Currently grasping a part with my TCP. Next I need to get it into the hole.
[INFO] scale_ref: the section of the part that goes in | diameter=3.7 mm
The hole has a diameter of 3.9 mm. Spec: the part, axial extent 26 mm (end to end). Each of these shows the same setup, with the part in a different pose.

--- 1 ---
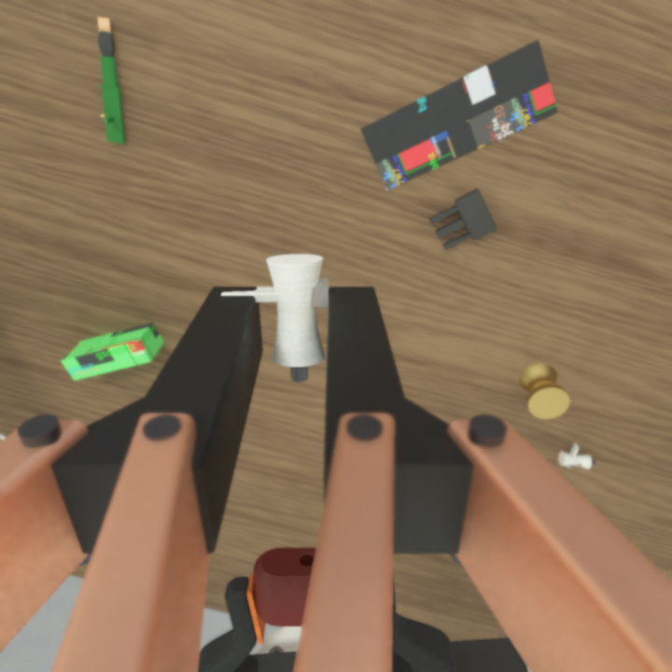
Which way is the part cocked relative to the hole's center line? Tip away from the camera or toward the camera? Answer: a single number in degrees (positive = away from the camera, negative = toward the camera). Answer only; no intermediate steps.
-5.7
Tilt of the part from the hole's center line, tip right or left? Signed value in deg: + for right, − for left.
0.4
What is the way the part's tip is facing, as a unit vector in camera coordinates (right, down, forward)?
[0.01, 0.95, 0.31]

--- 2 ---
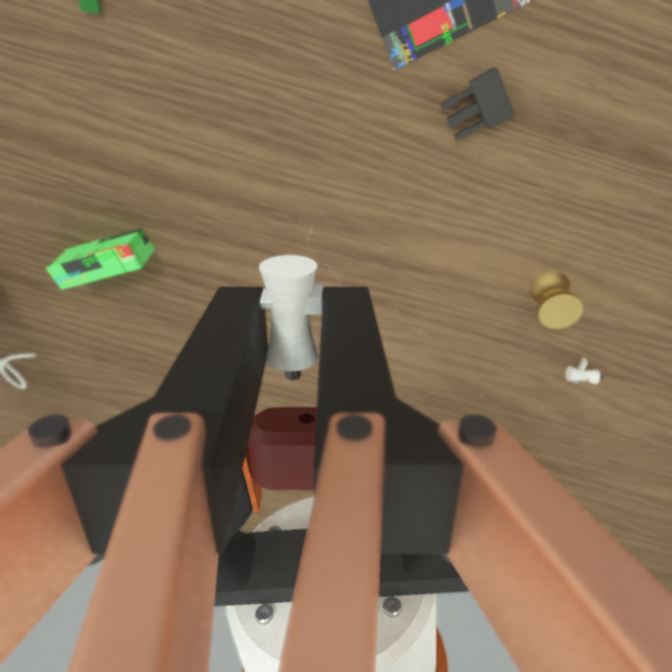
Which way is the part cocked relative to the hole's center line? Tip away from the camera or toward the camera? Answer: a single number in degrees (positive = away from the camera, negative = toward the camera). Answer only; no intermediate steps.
0.4
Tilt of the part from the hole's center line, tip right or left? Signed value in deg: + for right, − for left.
-0.1
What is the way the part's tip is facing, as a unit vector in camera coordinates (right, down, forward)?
[0.00, 0.86, 0.51]

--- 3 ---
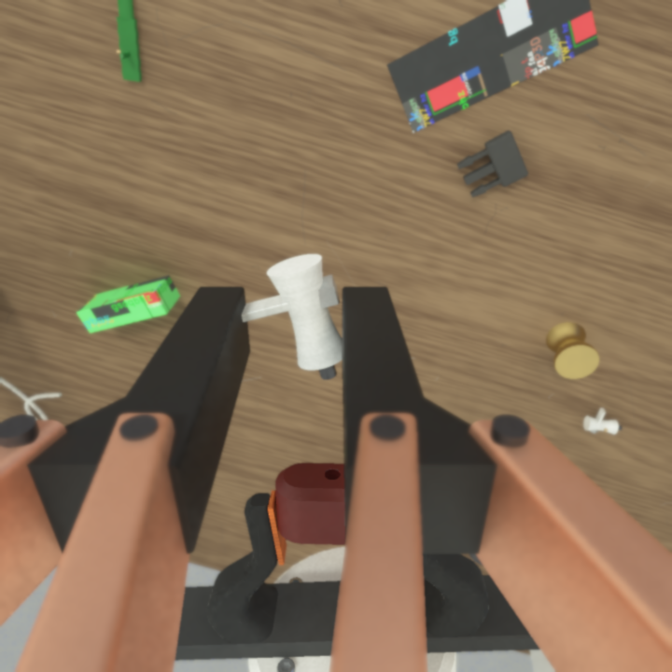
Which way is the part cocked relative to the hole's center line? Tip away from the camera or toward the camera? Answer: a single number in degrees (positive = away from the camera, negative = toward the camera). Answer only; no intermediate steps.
-0.5
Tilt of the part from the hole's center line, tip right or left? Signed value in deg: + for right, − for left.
15.2
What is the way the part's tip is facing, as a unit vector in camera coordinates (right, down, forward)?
[0.26, 0.87, 0.41]

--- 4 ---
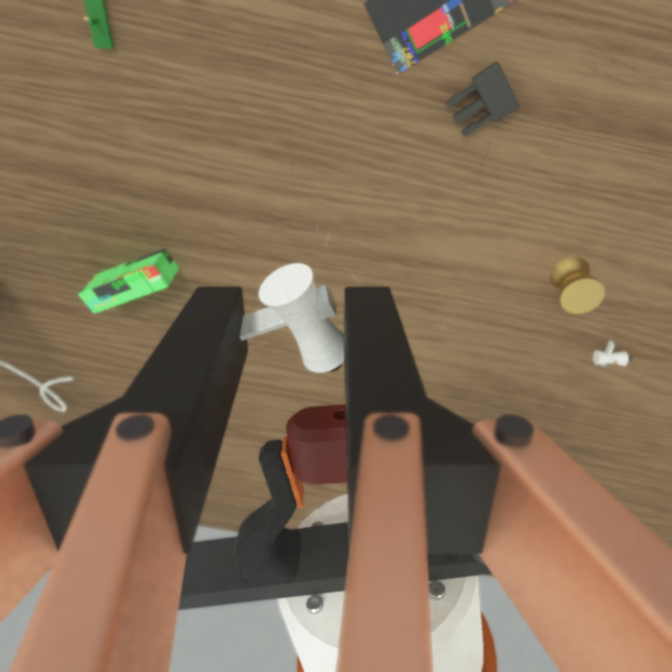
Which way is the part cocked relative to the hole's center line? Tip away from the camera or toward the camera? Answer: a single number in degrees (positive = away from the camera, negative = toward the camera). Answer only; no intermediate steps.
15.8
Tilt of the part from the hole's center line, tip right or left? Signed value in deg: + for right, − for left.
17.5
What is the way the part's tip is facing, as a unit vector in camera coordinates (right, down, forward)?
[0.36, 0.64, 0.68]

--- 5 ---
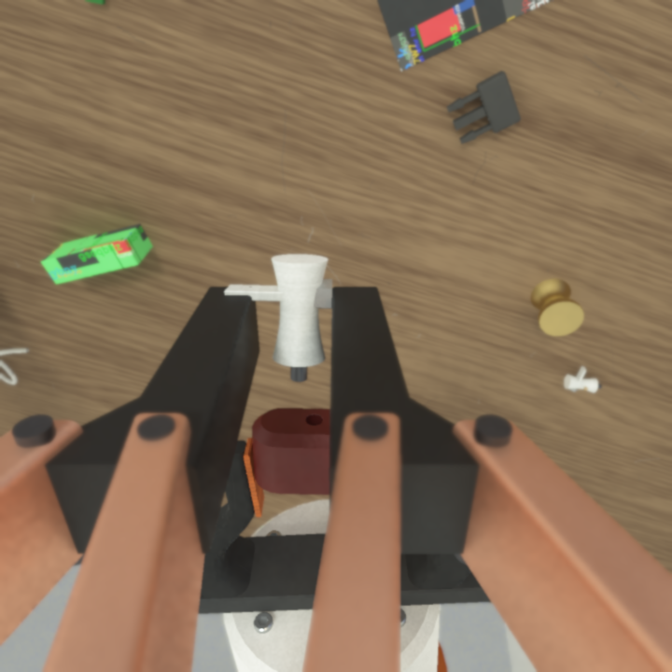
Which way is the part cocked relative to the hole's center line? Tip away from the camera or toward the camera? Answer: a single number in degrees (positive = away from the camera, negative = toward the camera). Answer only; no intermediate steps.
-11.6
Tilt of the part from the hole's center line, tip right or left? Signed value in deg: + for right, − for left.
-0.5
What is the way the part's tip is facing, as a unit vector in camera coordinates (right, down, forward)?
[-0.03, 0.95, 0.31]

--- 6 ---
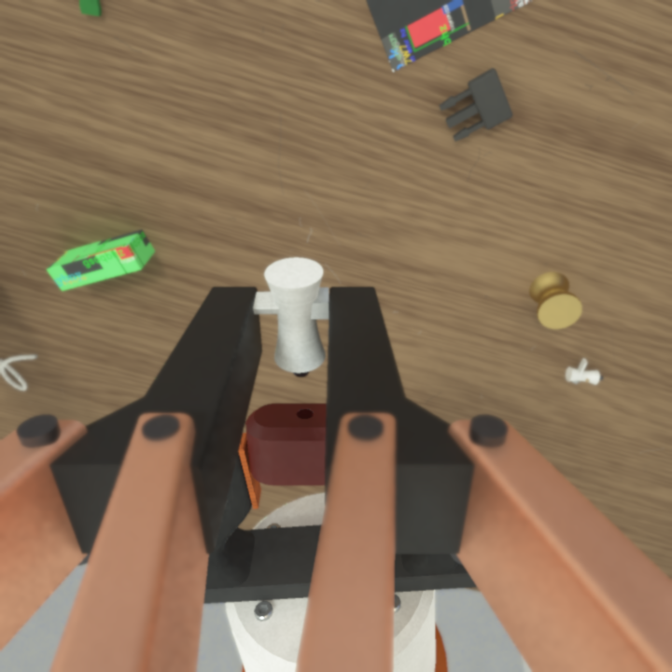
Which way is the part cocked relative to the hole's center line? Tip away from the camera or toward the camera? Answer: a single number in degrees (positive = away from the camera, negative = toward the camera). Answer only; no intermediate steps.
8.6
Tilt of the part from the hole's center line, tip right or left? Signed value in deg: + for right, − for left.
1.4
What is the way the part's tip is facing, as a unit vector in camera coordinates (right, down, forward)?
[0.01, 0.78, 0.62]
